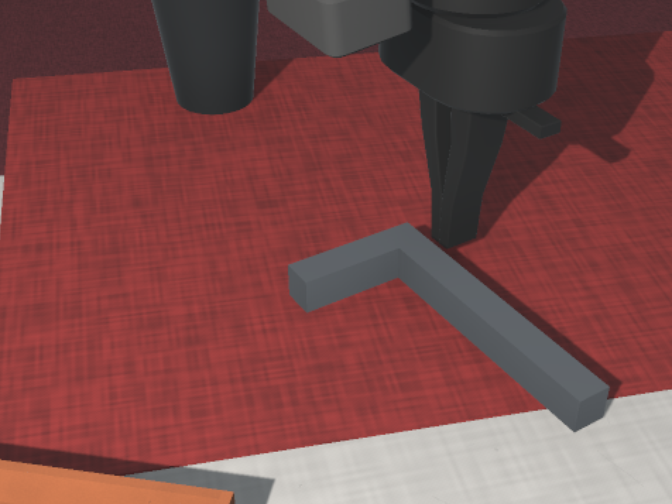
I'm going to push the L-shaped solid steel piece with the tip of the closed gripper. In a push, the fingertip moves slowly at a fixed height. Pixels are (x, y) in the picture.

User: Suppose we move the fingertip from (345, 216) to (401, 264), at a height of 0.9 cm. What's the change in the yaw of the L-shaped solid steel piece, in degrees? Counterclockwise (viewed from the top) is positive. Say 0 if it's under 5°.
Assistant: 0
